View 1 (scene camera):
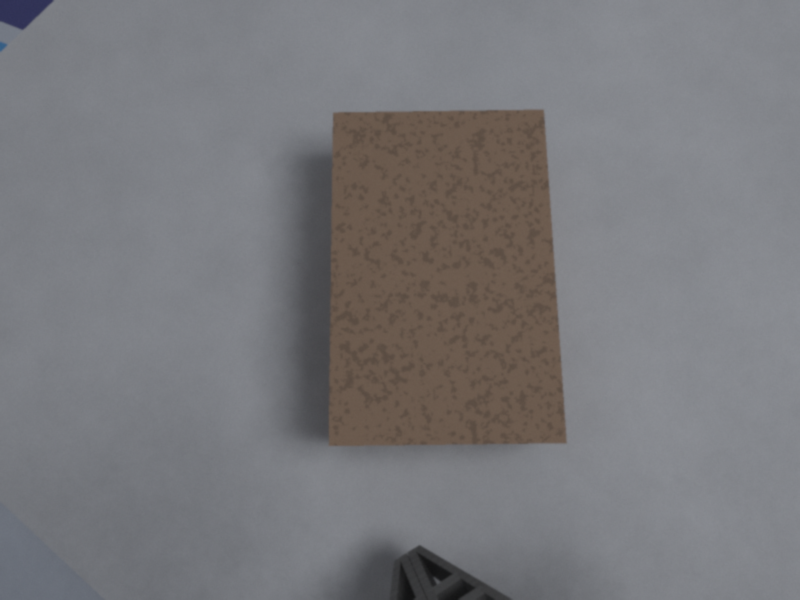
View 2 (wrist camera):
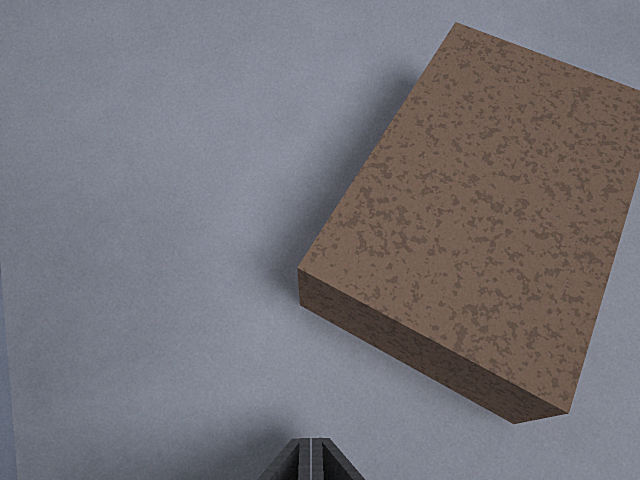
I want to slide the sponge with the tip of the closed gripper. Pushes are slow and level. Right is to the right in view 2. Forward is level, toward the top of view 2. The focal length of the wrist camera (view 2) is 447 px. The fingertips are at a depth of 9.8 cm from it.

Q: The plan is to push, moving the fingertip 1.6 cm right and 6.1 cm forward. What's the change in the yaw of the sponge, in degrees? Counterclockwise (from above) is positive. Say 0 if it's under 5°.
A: -19
